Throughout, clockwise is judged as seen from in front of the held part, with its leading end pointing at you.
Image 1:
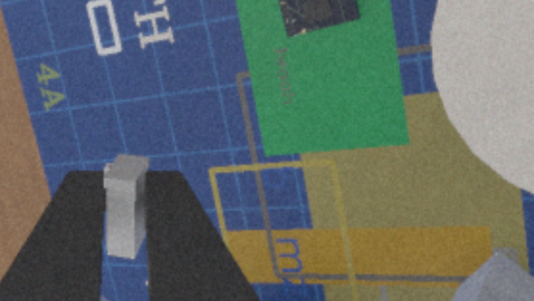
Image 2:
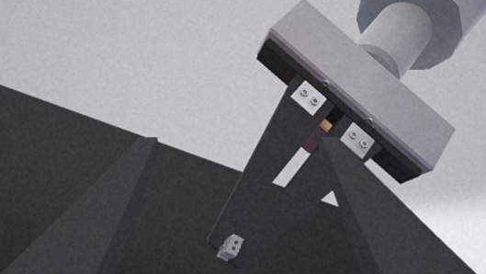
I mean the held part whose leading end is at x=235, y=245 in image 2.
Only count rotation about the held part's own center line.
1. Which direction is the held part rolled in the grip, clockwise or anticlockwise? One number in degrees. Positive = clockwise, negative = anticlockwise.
-15
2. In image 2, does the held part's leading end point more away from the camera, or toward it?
toward
